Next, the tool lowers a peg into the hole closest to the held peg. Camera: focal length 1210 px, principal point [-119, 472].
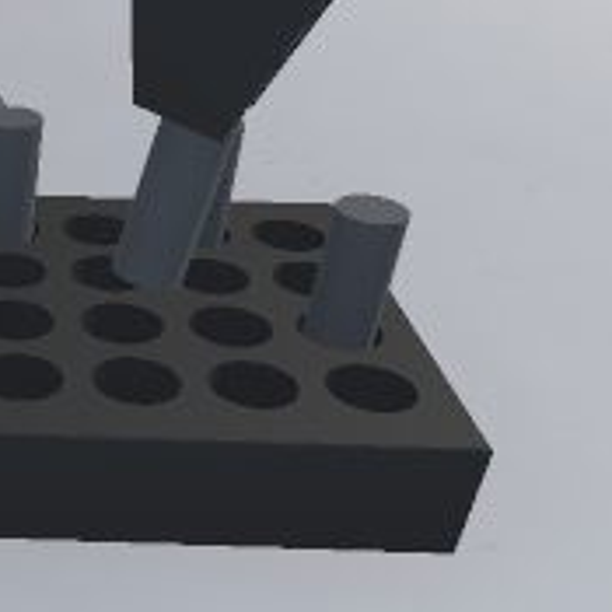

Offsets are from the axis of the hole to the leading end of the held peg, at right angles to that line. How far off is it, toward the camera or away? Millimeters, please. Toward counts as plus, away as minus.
+5.0 mm
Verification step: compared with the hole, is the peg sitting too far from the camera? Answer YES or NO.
NO
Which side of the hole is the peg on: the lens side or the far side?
the lens side
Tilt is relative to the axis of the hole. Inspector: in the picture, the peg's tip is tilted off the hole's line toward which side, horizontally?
Left
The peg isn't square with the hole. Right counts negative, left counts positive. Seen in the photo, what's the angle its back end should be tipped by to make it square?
10.0°
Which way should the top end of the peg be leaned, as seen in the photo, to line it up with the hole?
Left
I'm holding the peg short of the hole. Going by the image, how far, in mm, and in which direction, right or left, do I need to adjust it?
2.8 mm, left
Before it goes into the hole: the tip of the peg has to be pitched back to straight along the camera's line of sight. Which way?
Away from the lens
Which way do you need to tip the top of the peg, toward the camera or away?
toward
